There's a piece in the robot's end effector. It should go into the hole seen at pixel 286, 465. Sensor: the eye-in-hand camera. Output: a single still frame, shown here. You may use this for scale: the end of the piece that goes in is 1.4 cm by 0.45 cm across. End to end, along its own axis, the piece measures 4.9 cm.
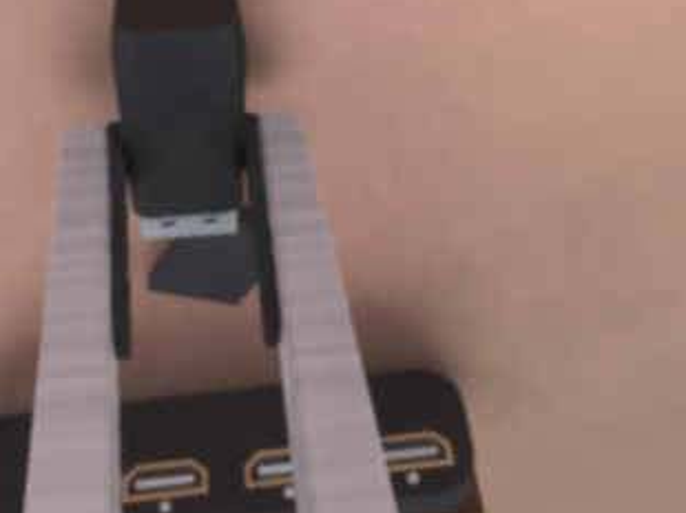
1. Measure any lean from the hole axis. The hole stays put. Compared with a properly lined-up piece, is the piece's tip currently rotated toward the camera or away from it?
The tip is rotated 4° away from the camera.

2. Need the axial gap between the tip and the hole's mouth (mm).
70.1 mm

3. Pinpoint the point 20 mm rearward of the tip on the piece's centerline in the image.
(184, 148)

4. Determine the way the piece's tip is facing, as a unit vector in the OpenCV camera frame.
[-0.04, 0.61, 0.79]

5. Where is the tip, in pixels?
(189, 224)

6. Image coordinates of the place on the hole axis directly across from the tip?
(263, 277)

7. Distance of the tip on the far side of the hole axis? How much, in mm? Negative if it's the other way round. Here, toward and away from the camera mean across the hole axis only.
11.5

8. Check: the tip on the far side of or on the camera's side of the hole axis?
Far side

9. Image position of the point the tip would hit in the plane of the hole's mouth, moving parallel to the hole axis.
(230, 419)
